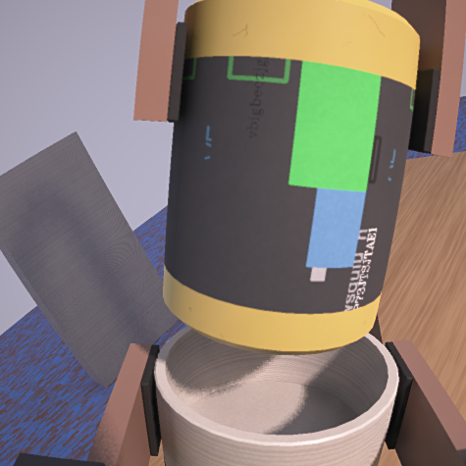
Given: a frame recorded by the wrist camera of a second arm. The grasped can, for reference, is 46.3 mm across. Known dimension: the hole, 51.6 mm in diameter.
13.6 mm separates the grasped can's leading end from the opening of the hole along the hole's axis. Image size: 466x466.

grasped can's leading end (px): [268, 306]
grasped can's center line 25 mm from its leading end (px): [283, 193]
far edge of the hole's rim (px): [278, 311]
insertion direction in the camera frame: [0.00, 0.95, 0.31]
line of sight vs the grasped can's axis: 67 deg
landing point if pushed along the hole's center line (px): [266, 358]
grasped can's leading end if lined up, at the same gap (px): [280, 307]
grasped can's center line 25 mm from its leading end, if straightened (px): [272, 193]
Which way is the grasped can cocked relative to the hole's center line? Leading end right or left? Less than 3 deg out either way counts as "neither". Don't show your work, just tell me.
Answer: left
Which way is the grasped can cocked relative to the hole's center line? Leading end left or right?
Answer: left
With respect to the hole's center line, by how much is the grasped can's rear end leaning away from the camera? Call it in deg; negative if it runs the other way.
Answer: +2
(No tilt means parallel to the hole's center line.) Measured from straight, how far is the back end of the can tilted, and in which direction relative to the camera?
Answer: 2°, away from the camera
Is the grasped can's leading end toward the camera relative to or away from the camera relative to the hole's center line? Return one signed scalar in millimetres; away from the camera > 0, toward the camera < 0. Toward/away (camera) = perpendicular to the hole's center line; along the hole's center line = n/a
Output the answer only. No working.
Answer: +0.5
